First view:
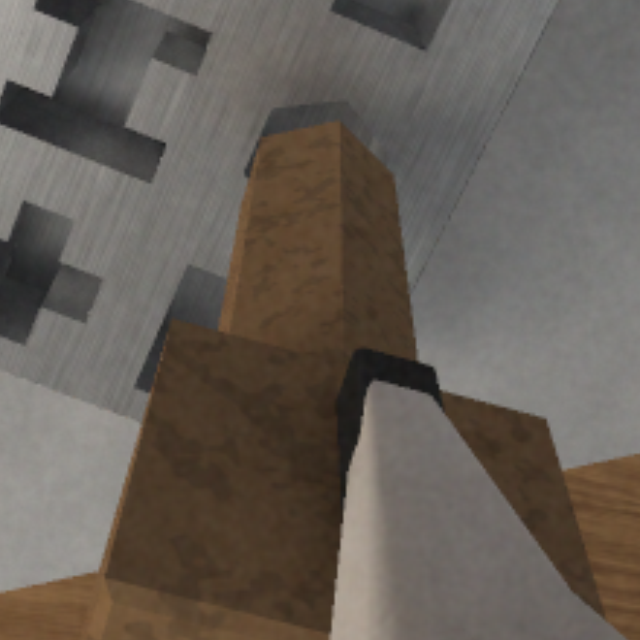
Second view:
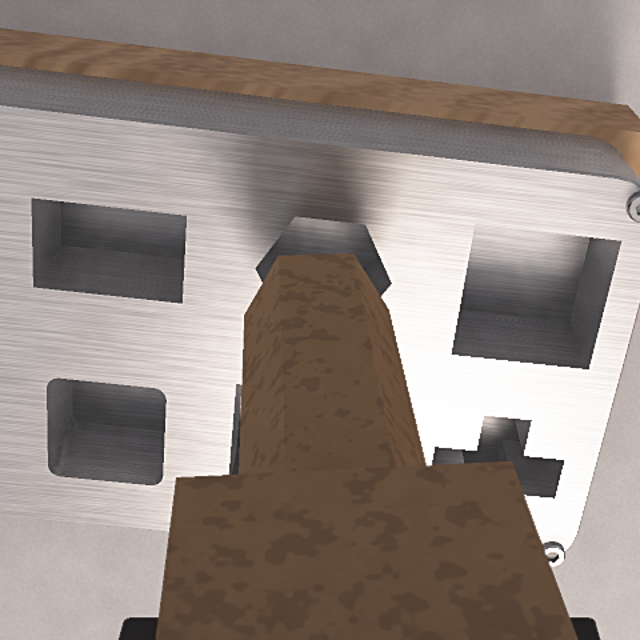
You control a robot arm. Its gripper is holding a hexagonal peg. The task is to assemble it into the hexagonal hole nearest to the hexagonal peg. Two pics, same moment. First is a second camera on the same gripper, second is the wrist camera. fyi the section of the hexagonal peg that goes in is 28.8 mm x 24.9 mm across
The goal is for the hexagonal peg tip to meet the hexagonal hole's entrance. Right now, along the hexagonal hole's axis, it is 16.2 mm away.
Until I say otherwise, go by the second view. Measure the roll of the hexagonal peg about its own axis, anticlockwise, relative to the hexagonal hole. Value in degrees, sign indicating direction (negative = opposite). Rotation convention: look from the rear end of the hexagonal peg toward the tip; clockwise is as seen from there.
7
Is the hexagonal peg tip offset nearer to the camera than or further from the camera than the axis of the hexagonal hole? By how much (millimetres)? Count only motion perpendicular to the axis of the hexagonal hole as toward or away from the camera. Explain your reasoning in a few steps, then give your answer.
The second view: tip at (317, 312), hexagonal hole at (323, 276)
The first view: tip at (316, 190), hexagonal hole at (316, 165)
Let g be the gap along the axis, d the offset away from the second view's camera, and s the offset to the right in the second view
s ≈ -0.8 mm
In the second view it looks 7.2 mm out along the axis: 0.41 g + 0.91 d = 7.2
In the first view it looks 4.6 mm out along the axis: 0.34 g - 0.38 d + 0.86 s = 4.6
Solving: g = 16.2 mm, d = 0.6 mm
Answer: Further, 0.6 mm
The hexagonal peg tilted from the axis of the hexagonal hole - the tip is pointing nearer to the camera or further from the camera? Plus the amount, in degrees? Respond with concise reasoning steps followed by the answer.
If it were straight, the hexagonal peg would be seen about 26° from end-on
It's seen about 27° from end-on
Its rear end leans 27 - 26 = 1° further from the camera, so its tip points nearer to the camera
Answer: Nearer, 1 deg
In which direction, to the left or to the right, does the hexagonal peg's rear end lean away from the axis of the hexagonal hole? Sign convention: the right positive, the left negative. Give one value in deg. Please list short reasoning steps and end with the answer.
Tip at (317, 312)
50 mm back along its center line: (332, 455)
If it were straight, that would be at (305, 454)
The difference has a component of 26.3 px to the right
At about 6.43 px/mm, that's 26.3 / 6.43 = 4.1 mm
Its rear end leans asin(4.1 / 50) = 5° that way, so its tip points to the left
Answer: 5
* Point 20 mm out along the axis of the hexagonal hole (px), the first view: (318, 203)
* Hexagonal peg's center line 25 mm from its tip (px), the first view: (314, 258)
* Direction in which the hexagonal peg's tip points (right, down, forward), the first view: [0.04, -0.34, 0.94]
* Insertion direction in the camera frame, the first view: [0.01, -0.27, 0.96]
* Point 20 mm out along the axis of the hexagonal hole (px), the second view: (320, 318)
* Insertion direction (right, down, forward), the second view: [0.00, -0.45, 0.89]
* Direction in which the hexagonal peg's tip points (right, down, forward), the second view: [-0.08, -0.46, 0.88]
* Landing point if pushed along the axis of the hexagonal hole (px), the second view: (319, 278)
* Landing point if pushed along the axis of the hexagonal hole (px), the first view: (315, 160)
